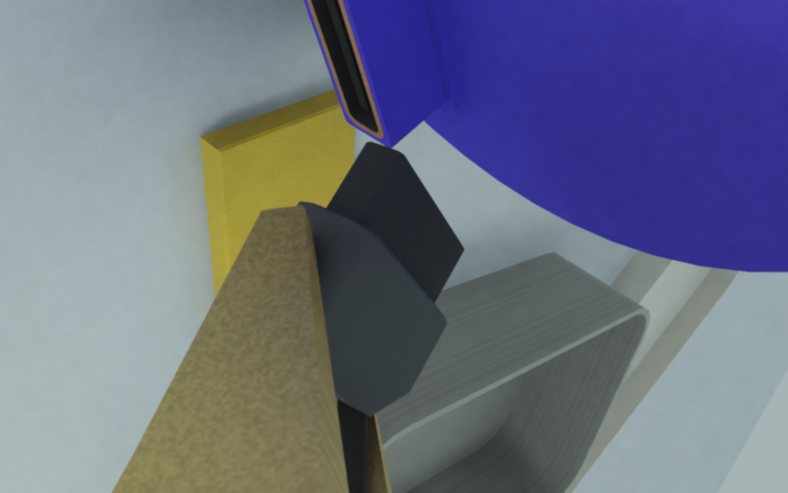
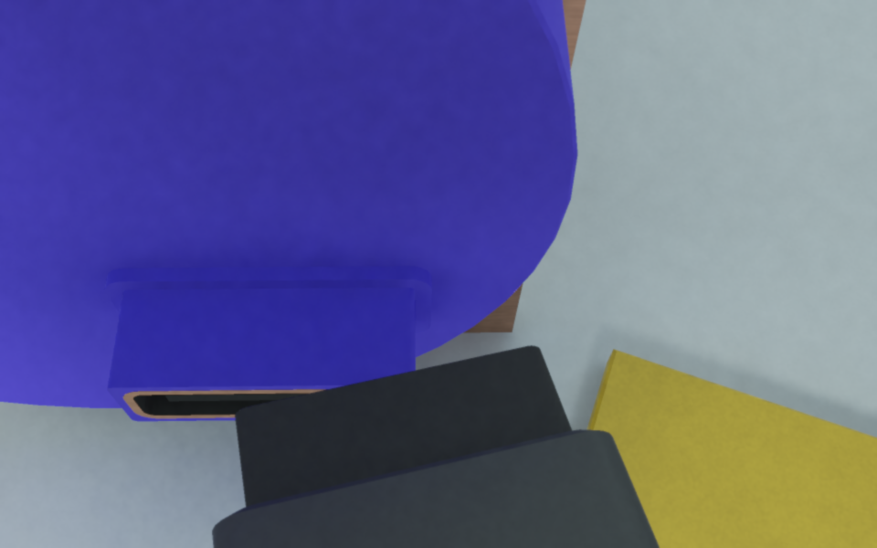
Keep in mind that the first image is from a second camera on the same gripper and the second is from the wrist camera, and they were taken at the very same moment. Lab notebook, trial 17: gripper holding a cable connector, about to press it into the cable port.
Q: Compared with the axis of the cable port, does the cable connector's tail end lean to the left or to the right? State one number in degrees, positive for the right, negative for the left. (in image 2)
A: 11.3
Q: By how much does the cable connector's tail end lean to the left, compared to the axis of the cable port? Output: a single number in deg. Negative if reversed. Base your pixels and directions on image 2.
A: -11.3
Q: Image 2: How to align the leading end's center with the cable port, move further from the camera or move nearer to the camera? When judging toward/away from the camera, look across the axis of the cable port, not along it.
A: Further
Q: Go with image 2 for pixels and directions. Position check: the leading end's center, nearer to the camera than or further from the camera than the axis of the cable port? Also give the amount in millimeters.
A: Nearer, 19.2 mm
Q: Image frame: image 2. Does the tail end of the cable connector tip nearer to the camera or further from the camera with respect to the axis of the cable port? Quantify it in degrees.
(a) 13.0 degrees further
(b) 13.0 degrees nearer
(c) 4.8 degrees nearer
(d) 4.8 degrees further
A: b
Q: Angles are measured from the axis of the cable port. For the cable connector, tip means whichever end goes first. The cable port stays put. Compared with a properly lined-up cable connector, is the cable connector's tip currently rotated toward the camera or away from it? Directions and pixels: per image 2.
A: The tip is rotated 13.0° away from the camera.
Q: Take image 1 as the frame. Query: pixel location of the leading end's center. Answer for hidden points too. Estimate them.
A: [420, 199]
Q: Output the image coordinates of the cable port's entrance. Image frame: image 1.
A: [341, 52]
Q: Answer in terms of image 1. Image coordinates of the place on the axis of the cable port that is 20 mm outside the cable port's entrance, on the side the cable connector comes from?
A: [233, 137]
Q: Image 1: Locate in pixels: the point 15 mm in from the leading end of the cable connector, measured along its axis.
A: [367, 290]
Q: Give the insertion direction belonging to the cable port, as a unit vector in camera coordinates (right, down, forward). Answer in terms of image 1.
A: [0.70, -0.64, 0.30]
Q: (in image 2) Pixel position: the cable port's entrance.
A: [268, 403]
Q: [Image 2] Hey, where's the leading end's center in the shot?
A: [392, 392]
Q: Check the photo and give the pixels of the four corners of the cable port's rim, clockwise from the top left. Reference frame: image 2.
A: [129, 394], [397, 391], [398, 412], [146, 415]
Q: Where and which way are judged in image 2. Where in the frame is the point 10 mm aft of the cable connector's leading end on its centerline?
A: [416, 486]
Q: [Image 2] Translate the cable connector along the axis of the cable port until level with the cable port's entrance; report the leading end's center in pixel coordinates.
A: [392, 338]
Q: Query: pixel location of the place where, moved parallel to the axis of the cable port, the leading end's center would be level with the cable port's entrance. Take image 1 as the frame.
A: [447, 175]
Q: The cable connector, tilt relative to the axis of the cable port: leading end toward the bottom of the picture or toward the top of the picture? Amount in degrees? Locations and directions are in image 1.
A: Up, 17.1 degrees
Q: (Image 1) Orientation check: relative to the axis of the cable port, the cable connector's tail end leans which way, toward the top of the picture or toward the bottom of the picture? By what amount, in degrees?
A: Down, 17.1 degrees
